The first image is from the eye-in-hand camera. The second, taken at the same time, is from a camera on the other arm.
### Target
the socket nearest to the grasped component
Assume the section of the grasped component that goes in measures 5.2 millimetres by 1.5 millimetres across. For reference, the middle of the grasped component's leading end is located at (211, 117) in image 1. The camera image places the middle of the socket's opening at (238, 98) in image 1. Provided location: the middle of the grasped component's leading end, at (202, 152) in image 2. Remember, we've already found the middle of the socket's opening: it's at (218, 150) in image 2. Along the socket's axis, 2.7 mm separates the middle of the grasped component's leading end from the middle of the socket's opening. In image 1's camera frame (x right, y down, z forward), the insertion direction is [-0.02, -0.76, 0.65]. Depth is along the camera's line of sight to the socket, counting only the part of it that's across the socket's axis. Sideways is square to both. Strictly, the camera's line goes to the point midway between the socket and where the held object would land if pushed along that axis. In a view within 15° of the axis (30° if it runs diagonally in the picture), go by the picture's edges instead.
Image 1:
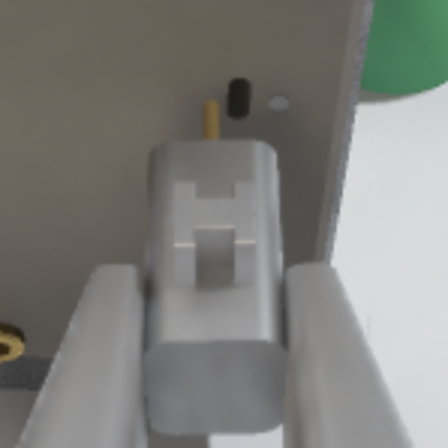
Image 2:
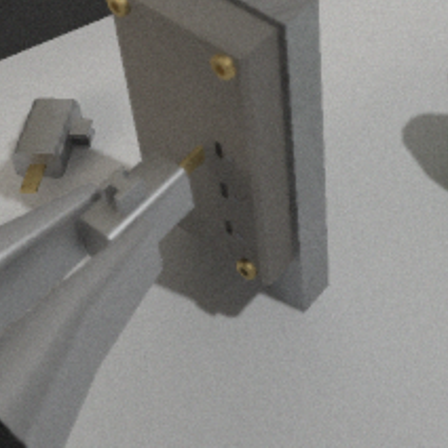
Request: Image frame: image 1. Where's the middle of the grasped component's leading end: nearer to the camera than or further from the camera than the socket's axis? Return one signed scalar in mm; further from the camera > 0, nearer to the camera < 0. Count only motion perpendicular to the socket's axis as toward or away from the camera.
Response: -0.2
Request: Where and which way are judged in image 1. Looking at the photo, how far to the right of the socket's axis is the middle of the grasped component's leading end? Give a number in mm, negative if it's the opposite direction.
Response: -2.7
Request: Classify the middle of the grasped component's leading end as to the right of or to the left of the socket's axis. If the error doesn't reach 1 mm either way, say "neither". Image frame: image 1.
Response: left
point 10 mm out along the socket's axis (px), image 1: (240, 175)
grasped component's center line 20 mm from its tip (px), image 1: (214, 282)
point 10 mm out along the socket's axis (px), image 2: (187, 178)
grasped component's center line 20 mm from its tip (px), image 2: (138, 211)
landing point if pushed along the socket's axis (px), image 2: (210, 144)
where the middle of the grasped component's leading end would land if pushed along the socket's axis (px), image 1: (211, 97)
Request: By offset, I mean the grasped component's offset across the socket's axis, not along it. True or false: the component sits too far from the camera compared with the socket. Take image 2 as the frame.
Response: True
